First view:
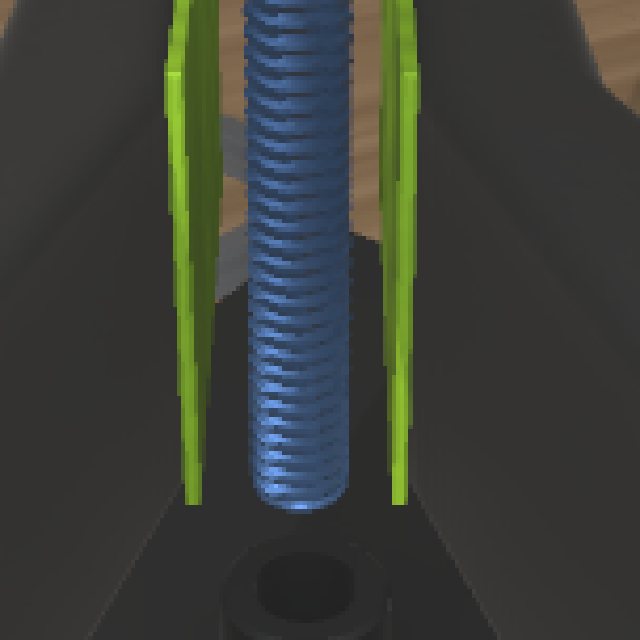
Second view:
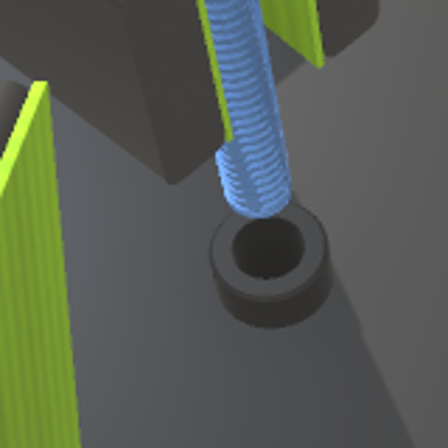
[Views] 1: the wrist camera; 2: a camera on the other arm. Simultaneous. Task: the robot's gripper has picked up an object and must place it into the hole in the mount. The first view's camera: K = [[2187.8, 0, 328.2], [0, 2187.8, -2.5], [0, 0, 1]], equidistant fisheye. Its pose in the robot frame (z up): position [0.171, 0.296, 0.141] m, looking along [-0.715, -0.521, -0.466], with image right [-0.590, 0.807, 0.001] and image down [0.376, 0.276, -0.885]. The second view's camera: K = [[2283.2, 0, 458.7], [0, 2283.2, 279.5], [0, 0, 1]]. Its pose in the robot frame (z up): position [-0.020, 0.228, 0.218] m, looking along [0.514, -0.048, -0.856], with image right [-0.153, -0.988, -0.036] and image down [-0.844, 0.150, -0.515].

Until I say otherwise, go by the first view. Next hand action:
It's lined up and straight, so push it straight in.
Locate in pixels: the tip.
[300, 483]
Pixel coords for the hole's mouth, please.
[305, 586]
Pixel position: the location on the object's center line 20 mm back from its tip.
[299, 209]
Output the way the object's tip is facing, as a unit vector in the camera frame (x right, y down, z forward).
[0.00, 0.89, 0.46]
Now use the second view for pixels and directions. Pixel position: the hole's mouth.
[268, 247]
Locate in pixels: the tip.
[259, 191]
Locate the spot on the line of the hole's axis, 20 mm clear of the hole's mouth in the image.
[242, 119]
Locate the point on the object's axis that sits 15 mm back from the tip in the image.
[238, 90]
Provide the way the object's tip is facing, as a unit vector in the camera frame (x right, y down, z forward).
[0.04, 0.51, 0.86]
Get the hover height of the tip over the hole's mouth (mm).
8.8 mm
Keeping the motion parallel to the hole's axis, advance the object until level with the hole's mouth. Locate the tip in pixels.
[269, 245]
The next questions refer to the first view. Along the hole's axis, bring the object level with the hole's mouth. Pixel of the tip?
[301, 587]
